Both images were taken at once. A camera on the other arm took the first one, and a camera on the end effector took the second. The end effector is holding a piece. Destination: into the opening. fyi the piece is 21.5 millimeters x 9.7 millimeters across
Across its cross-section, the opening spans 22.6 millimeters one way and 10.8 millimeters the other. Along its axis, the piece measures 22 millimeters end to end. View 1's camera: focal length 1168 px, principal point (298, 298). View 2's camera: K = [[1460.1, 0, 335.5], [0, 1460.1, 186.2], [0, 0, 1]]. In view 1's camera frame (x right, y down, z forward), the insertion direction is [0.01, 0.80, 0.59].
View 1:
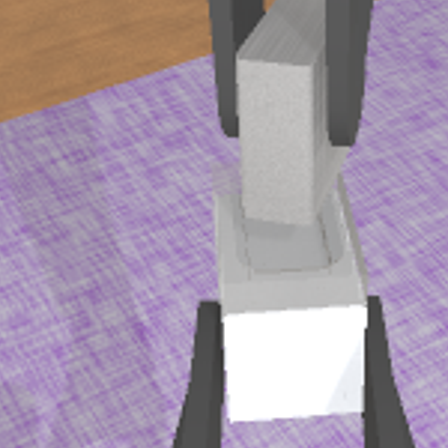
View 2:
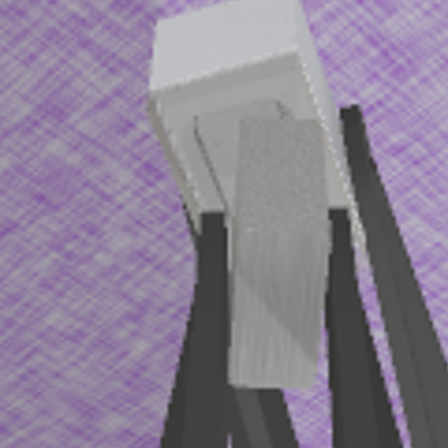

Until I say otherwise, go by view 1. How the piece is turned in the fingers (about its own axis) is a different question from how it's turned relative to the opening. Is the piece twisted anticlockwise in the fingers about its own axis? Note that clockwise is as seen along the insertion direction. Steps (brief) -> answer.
Across its leading end, its midline runs from (264, 175) to (333, 185)
Square in the fingers, that would run from (263, 177) to (333, 183)
So it's rolled about 5° clockwise
So: No
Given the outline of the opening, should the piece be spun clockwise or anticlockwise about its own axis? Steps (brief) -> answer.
Across its leading end, its midline runs from (264, 175) to (333, 185)
Matched to the opening, that would run from (263, 182) to (333, 178)
So it's rolled about 22° clockwise
So: Anticlockwise
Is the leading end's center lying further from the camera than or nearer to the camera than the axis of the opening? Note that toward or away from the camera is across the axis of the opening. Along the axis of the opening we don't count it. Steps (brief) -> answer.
View 1: leading end at (298, 180), opening at (283, 214)
View 2: leading end at (275, 194), opening at (261, 194)
Let g be the gap along the axis, d the offset away from view 1's camera, and s the offset to the right in view 1
s ≈ 2.1 mm
In view 1 it looks 4.6 mm out along the axis: 0.84 g + 0.54 d = 4.6
In view 2 it looks 0.0 mm out along the axis: 0.56 g - 0.81 d - 0.17 s = 0.0
Solving: g = 4.0 mm, d = 2.3 mm
So: Further
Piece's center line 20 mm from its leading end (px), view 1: (296, 44)
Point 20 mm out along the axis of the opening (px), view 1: (280, 81)
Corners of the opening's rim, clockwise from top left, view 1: (239, 175), (313, 170), (333, 258), (250, 264)
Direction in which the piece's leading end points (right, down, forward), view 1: [0.01, 0.80, 0.60]
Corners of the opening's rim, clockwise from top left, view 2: (189, 131), (276, 107), (329, 253), (248, 275)
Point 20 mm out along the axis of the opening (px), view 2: (263, 294)
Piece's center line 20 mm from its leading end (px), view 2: (277, 298)
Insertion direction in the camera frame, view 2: [-0.05, -0.55, 0.83]
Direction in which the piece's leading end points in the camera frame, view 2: [-0.05, -0.56, 0.83]
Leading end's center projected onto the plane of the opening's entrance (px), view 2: (274, 175)
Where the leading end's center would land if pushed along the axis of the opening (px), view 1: (298, 205)
